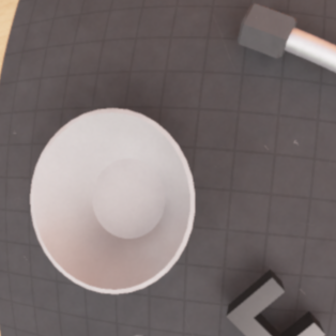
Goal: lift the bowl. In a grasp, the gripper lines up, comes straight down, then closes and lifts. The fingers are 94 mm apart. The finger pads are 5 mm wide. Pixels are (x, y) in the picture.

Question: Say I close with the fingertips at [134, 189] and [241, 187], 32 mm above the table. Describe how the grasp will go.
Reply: It swings in the fingers, since they grip too far from its center of mass.
